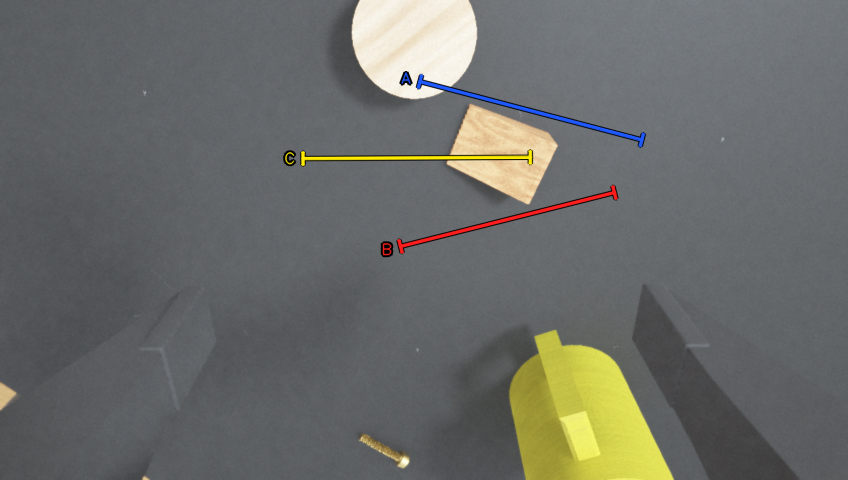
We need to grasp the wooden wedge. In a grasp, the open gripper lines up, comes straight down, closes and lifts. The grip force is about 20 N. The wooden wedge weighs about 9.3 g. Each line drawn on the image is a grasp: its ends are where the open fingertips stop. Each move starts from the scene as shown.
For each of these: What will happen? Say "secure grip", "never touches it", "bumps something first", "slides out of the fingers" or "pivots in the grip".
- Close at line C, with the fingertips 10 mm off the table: bumps something first
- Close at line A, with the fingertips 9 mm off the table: bumps something first
